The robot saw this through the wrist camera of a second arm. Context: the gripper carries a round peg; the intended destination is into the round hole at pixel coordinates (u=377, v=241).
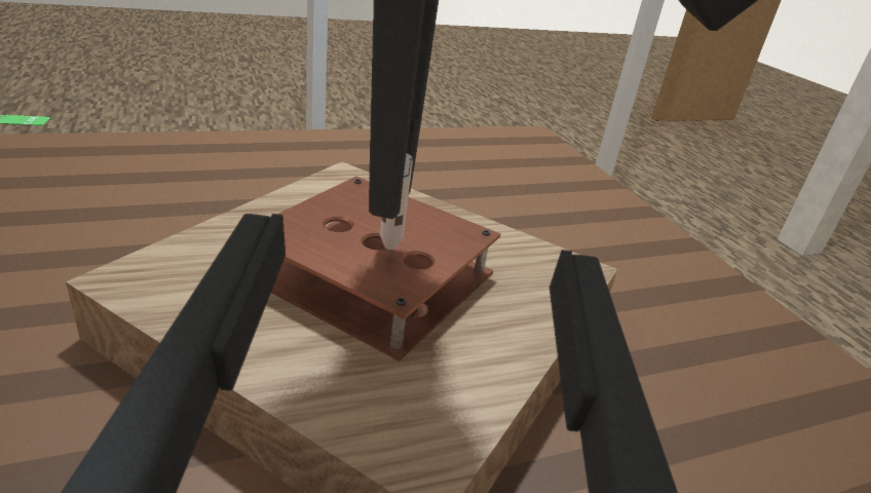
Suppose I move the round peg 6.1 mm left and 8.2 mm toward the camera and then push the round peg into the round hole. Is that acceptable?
Not yet. That move goes the wrong way. Swing the round peg's back end 2.6° away from the camera, pivoting on its tip. Shift the round peg 6.1 mm left and 8.2 mm away from the camera. Then push it straight in.
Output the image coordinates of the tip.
(390, 246)
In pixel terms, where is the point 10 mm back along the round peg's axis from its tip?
(392, 227)
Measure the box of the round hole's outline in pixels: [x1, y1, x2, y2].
[363, 234, 390, 248]
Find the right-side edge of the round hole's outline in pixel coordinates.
(390, 242)
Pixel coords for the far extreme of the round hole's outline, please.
(377, 234)
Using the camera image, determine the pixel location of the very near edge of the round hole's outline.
(376, 248)
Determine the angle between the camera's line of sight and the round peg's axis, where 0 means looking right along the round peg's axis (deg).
55.8°
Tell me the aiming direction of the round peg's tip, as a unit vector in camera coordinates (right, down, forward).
[-0.13, 0.82, 0.55]
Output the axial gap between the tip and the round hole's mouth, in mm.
3.0 mm
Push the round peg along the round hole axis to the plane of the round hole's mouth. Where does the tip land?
(389, 252)
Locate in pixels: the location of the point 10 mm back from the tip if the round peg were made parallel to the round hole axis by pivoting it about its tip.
(392, 226)
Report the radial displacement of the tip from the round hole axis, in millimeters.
10.2 mm
